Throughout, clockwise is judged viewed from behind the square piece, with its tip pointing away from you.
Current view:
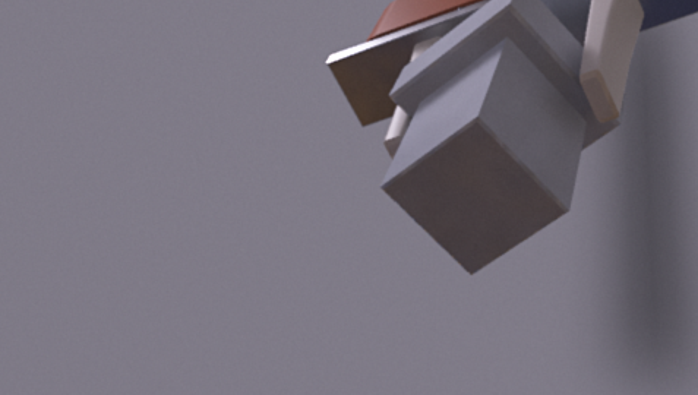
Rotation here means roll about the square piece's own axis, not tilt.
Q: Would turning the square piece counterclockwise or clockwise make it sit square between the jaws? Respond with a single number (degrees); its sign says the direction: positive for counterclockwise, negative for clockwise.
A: 18
